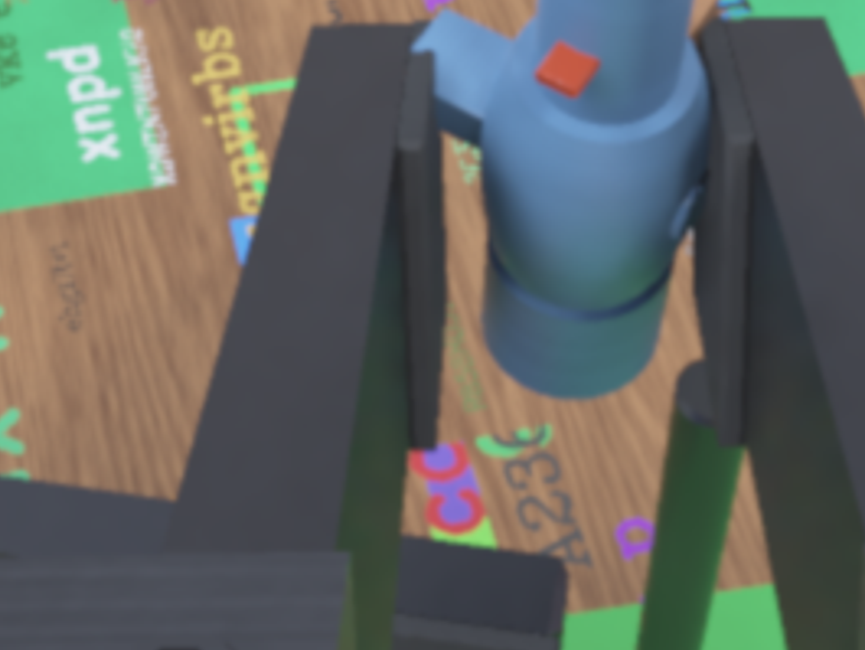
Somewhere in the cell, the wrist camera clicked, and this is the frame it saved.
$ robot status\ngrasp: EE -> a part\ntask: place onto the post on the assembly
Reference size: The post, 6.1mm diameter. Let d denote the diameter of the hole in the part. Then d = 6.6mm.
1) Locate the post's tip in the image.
(716, 388)
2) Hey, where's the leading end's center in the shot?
(570, 323)
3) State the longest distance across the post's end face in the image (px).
70 px
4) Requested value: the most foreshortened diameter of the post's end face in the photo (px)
60 px
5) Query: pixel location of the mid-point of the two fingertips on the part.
(568, 158)
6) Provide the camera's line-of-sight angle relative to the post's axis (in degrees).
30.3°
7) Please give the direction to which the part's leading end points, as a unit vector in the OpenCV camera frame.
[-0.06, 0.55, 0.83]
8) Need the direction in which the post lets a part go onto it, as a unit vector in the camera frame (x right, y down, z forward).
[-0.02, 0.56, 0.83]
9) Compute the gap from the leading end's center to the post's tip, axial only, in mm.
11 mm
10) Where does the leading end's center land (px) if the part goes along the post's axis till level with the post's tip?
(565, 402)
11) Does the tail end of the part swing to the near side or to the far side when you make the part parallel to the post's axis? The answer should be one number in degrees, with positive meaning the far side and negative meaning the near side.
0.2
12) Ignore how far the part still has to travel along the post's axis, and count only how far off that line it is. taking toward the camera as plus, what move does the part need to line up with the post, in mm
-3 mm
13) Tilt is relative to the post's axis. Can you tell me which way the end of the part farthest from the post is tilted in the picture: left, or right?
Right
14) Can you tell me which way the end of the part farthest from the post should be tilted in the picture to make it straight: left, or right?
Left
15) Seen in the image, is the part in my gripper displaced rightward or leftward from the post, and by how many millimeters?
Leftward, 11 mm
